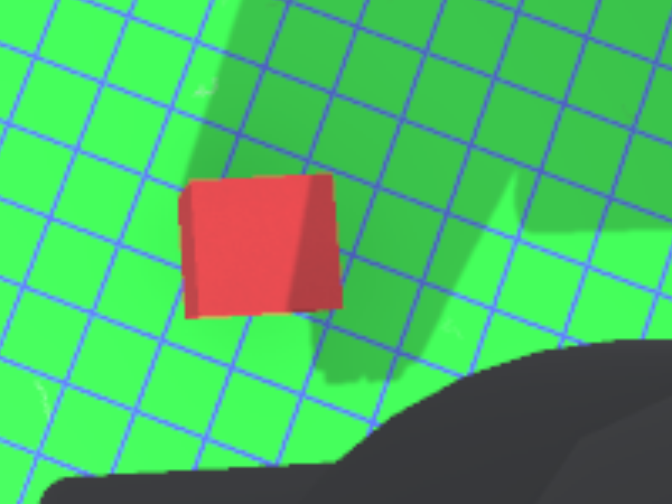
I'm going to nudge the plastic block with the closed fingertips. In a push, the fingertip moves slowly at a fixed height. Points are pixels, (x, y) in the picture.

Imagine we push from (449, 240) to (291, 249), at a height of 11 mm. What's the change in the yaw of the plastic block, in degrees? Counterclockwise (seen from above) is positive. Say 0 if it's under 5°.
0
